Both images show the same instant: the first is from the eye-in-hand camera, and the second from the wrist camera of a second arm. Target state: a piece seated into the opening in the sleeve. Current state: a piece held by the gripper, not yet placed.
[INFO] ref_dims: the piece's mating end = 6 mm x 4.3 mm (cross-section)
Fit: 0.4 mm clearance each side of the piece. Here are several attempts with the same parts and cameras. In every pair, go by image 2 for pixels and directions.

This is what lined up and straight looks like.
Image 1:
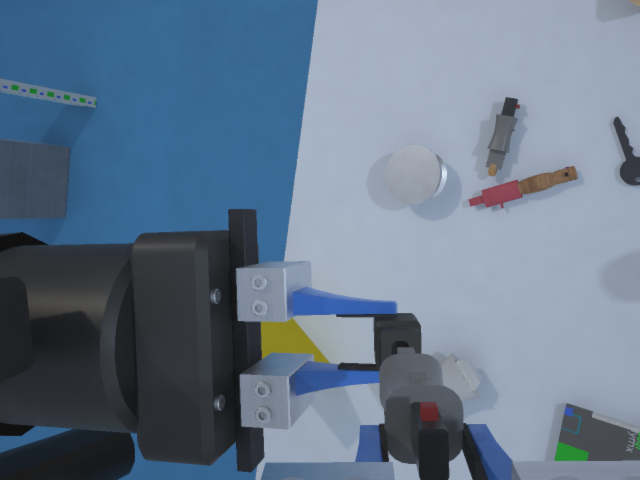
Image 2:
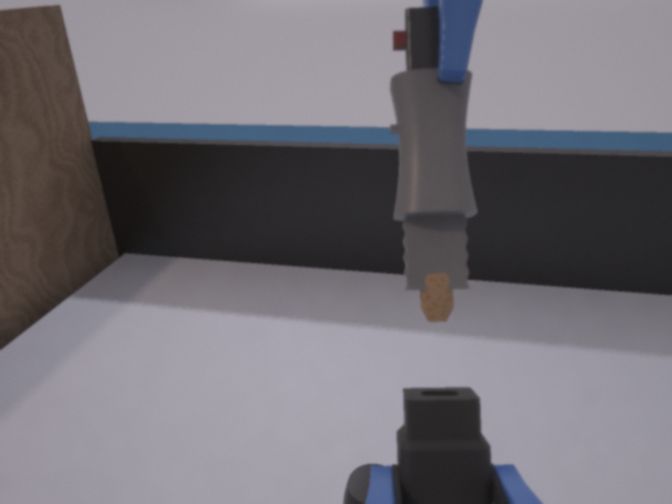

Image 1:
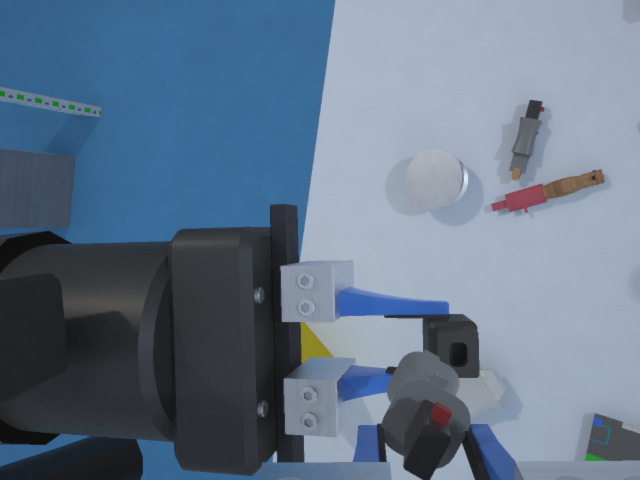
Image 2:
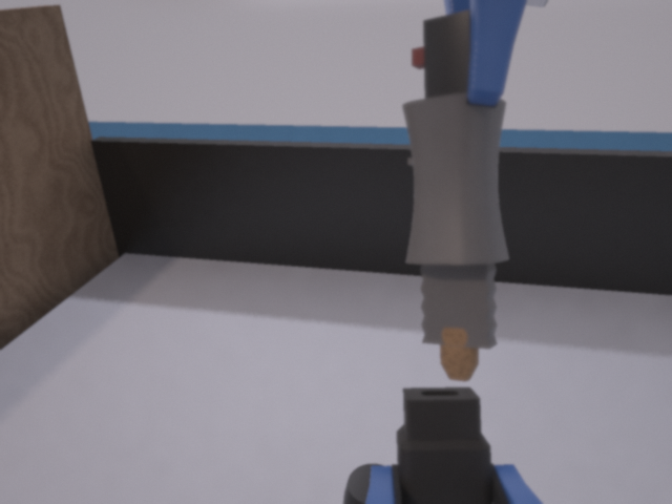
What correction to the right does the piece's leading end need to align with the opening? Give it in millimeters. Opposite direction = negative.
-3.6
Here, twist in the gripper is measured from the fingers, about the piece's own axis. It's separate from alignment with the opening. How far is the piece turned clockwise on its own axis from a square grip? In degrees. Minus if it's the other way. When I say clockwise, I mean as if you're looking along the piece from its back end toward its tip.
29
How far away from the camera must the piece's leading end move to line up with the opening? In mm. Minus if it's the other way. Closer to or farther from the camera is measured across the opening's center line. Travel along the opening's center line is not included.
10.5
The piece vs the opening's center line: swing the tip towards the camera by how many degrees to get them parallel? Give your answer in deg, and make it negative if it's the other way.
6
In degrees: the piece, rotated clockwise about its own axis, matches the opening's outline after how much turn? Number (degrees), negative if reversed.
-29
